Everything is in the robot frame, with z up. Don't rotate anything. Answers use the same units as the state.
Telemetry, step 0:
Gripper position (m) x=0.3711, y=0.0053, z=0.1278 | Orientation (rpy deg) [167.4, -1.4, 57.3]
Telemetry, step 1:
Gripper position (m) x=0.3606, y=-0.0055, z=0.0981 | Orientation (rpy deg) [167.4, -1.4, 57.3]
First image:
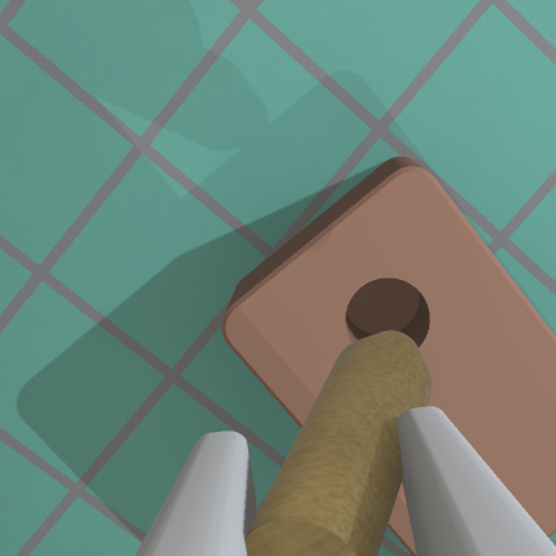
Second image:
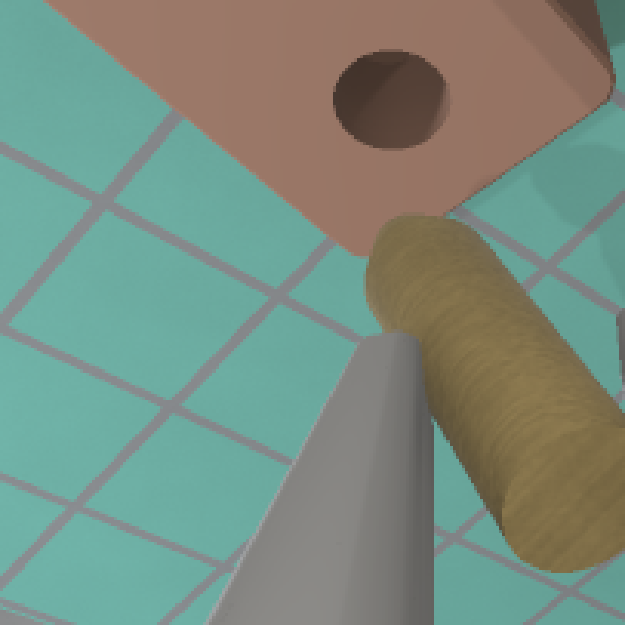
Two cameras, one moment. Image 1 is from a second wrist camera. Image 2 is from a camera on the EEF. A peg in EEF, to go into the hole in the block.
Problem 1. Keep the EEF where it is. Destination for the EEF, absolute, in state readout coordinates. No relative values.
x=0.3606, y=-0.0055, z=0.0981
